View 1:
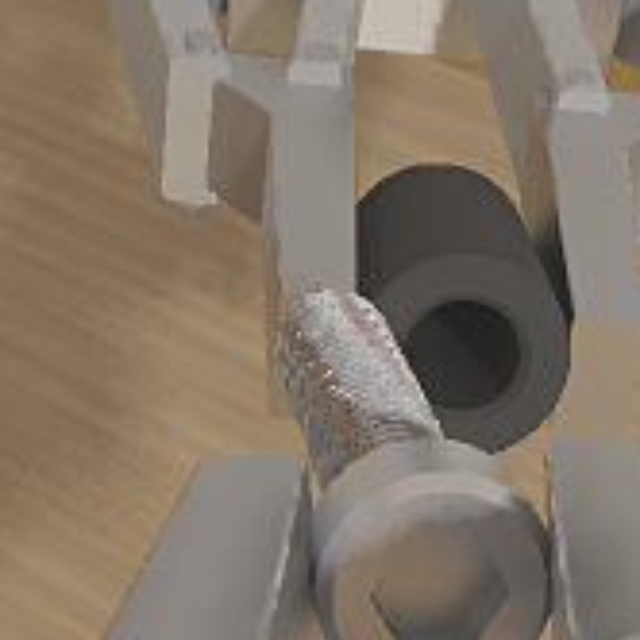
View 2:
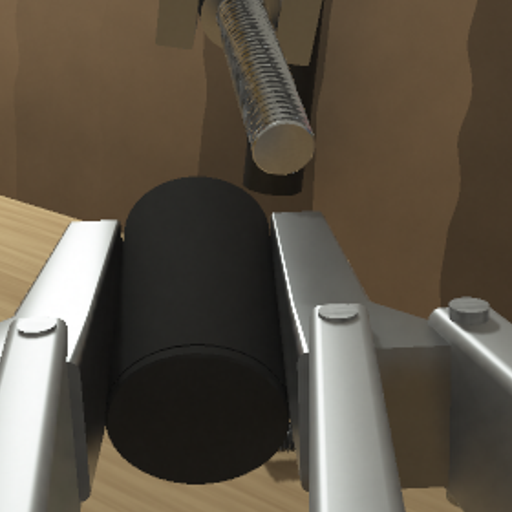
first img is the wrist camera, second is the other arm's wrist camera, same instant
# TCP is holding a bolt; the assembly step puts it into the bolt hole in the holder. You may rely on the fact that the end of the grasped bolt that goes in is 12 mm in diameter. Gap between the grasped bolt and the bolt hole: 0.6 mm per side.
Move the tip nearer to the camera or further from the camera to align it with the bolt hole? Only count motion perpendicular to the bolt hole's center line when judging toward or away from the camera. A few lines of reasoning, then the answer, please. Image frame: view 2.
View 2: tip at (284, 149), bolt hole at (196, 236)
View 1: tip at (330, 342), bolt hole at (463, 359)
Let g be the gap along the axis, d the offset away from view 2's camera, and s the offset to the right in view 2
s ≈ 16.2 mm
In view 2 it looks 15.5 mm out along the axis: 0.59 g - 0.8 d + 0.07 s = 15.5
In view 1 it looks -5.2 mm out along the axis: 0.34 g + 0.87 d - 0.36 s = -5.2
Solving: g = 16.6 mm, d = -5.7 mm
So: further
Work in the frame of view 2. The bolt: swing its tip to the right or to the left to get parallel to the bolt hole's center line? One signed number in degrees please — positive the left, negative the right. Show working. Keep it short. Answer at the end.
Tip at (284, 149)
50 mm back along its center line: (245, 25)
If it were straight, that would be at (266, 32)
The difference has a component of 21.2 px to the left
At about 4.51 px/mm, that's 21.2 / 4.51 = 4.7 mm
Its back end leans asin(4.7 / 50) = 5° that way, so its tip points to the right
So: 5
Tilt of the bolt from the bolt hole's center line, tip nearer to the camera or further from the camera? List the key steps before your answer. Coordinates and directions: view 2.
Tip at (284, 149)
50 mm back along its center line: (245, 25)
If it were straight, that would be at (266, 32)
The difference has a component of 9.2 px nearer to the camera
At about 4.14 px/mm, that's 9.2 / 4.14 = 2.2 mm
Its back end leans asin(2.2 / 50) = 3° that way, so its tip points further from the camera
So: further
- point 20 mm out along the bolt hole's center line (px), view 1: (480, 423)
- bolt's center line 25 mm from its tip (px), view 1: (365, 421)
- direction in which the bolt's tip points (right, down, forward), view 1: [-0.20, -0.30, 0.93]
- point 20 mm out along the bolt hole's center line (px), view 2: (196, 172)
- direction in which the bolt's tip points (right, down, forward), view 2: [0.11, 0.56, -0.82]
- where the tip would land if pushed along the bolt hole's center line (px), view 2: (291, 201)
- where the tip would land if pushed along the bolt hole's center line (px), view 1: (326, 293)
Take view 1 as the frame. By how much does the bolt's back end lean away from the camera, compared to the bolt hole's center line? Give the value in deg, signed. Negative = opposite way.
-1
